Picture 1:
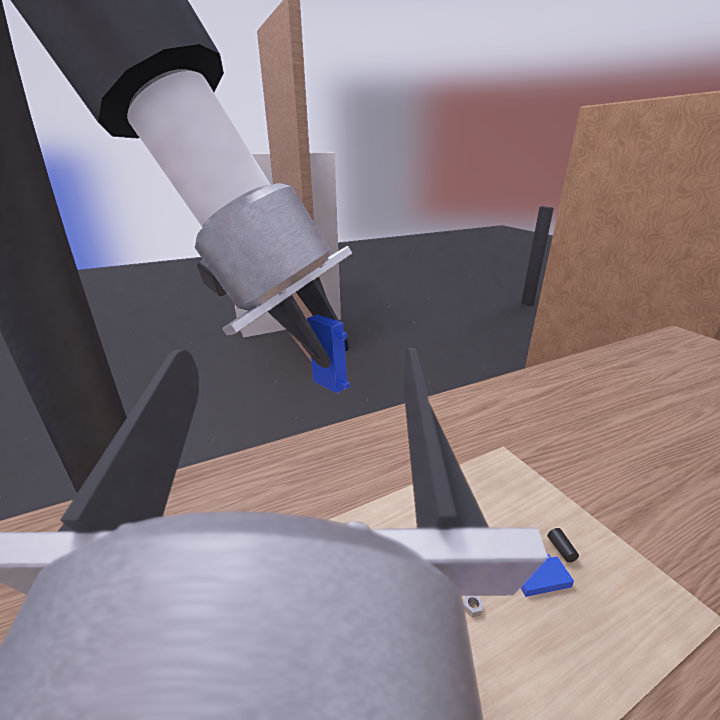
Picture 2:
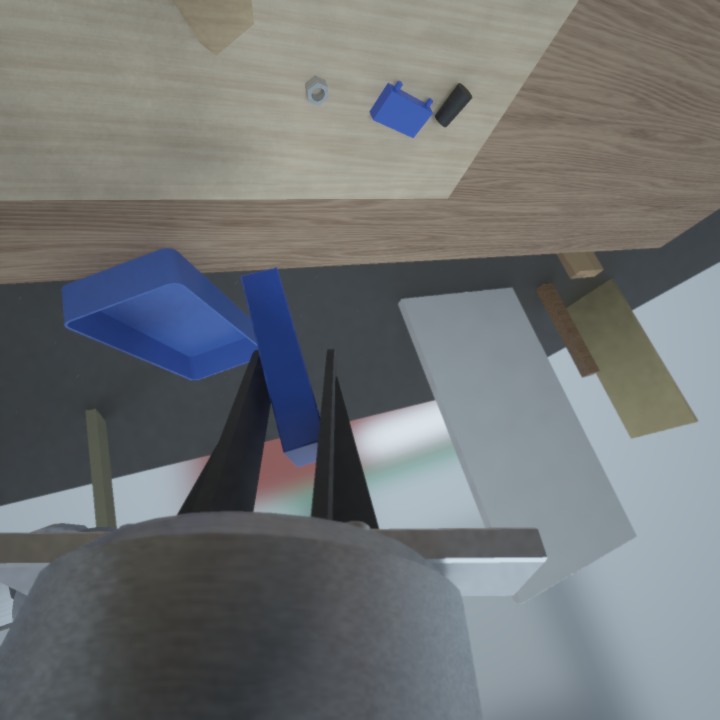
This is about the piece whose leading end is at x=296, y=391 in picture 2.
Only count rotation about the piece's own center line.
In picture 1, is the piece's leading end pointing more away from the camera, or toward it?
Toward
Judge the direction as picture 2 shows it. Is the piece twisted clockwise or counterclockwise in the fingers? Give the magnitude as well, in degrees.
17° counterclockwise
